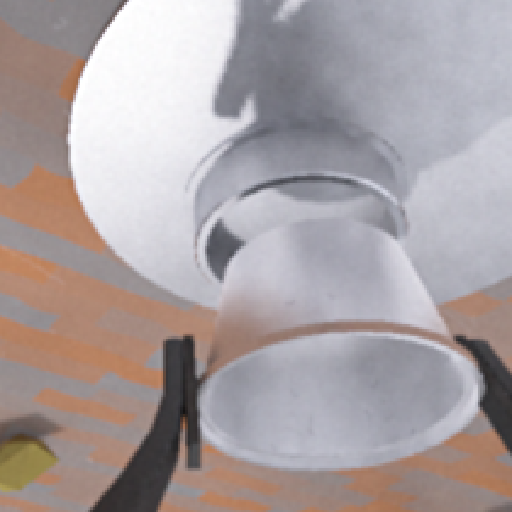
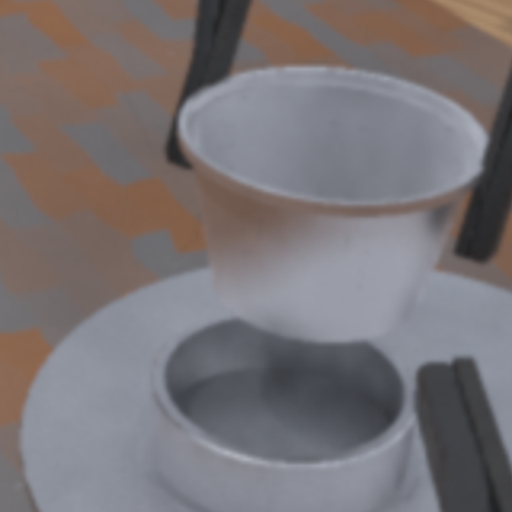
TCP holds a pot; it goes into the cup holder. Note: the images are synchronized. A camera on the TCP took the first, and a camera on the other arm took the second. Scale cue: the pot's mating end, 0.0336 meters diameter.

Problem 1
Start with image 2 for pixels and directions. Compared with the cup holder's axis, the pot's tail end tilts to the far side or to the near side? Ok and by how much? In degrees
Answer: 0.0°
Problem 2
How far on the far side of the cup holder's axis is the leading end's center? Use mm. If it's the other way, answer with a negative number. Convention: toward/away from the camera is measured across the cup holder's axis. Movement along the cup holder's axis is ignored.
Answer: 8
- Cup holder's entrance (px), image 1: [299, 248]
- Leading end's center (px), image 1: [313, 278]
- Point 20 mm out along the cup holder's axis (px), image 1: [311, 328]
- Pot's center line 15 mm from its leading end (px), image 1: [323, 345]
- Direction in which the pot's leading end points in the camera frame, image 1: [0.01, -0.78, 0.62]
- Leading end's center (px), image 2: [315, 284]
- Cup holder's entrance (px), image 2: [284, 381]
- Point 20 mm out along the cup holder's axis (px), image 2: [295, 276]
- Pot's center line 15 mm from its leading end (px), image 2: [324, 203]
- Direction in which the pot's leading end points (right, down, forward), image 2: [-0.05, 0.87, 0.49]
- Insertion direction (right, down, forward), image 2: [-0.05, 0.87, 0.49]
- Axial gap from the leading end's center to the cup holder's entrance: 14 mm
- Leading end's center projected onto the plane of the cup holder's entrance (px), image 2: [307, 357]
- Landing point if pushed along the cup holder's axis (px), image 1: [305, 221]
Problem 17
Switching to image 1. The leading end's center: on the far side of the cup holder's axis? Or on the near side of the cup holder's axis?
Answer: Near side
